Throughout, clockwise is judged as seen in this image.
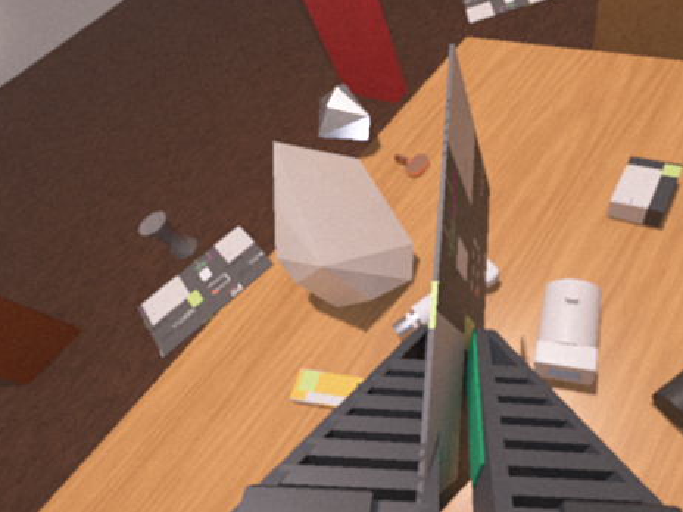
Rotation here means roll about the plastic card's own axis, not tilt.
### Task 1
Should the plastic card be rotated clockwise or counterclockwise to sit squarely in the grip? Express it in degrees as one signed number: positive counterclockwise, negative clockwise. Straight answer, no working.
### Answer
-18
